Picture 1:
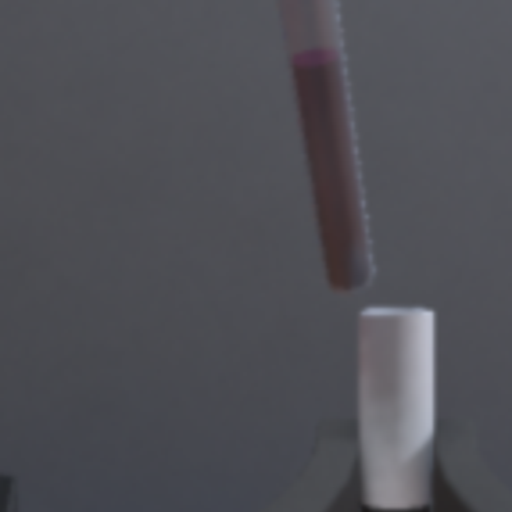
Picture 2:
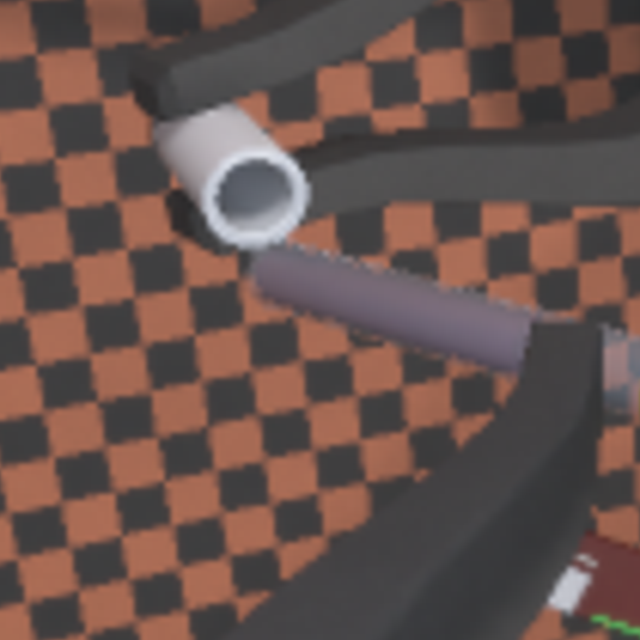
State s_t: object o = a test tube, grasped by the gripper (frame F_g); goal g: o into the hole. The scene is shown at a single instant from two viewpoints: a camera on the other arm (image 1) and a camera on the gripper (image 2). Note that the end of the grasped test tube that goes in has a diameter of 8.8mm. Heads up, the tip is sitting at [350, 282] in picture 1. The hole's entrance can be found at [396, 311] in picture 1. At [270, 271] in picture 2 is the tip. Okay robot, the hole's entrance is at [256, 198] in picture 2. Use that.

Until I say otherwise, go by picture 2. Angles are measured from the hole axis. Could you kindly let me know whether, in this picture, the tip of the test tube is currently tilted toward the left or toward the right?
The tip is tilted toward the left.
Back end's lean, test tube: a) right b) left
a
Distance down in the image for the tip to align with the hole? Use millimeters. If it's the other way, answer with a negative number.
-8.2
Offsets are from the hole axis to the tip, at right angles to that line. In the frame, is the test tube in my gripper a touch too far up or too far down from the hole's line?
down
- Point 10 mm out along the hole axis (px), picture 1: [396, 254]
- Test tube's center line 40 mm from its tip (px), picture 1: [316, 61]
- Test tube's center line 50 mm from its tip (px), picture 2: [598, 365]
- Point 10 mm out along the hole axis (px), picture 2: [275, 221]
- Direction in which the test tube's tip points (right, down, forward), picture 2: [-0.84, -0.19, 0.50]
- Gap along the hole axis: 5.0 mm
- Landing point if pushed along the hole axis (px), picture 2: [260, 259]
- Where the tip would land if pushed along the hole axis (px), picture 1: [350, 311]
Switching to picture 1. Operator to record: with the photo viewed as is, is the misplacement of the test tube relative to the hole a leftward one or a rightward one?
Leftward
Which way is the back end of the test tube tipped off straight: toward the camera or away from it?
The back end is tipped toward the camera.
